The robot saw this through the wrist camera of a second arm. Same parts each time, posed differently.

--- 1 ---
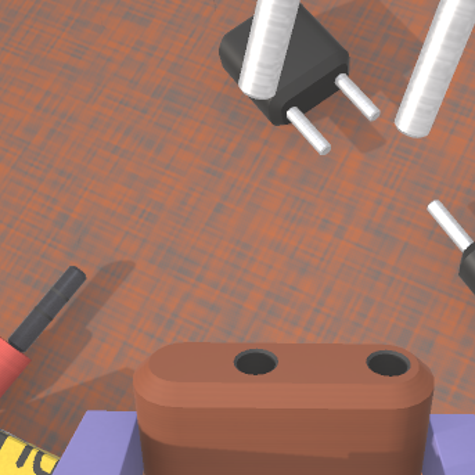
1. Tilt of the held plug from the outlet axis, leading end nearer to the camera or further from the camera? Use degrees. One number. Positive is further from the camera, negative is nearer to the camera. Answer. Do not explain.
+6

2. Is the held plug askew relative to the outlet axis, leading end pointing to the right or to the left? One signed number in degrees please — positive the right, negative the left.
-15

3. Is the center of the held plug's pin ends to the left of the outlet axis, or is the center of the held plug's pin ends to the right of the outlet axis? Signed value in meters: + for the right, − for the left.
+0.0001

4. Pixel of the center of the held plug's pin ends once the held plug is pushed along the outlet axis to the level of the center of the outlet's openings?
(323, 360)

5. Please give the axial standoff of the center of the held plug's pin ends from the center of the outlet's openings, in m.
0.0360 m

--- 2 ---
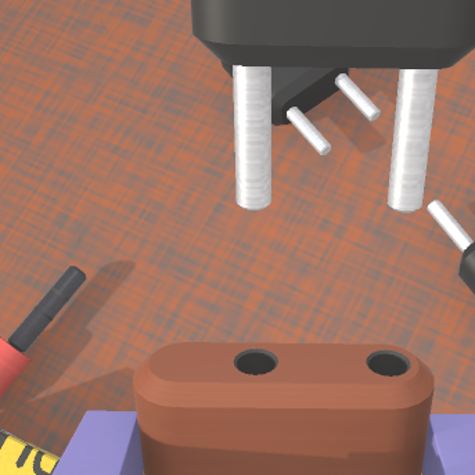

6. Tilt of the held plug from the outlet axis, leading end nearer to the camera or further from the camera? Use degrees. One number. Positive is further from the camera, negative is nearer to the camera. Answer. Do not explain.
0

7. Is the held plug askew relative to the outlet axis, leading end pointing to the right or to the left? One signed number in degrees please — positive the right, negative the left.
0

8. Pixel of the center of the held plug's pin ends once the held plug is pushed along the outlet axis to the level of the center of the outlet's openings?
(322, 360)

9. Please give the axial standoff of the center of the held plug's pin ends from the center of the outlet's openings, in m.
0.0241 m

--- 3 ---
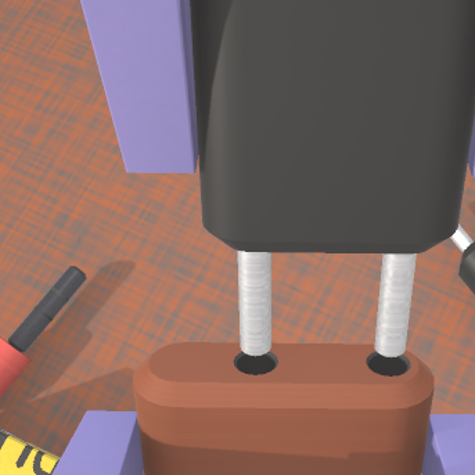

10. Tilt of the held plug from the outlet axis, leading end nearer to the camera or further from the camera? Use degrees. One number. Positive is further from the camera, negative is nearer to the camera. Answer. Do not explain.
0

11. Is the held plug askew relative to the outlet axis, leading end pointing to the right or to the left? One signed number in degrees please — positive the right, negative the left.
0

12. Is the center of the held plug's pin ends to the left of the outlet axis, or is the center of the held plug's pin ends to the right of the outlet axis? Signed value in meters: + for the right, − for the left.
0.0000

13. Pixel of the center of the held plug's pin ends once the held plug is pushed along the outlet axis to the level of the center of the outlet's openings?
(322, 362)

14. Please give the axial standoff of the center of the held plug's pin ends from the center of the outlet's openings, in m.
0.0021 m
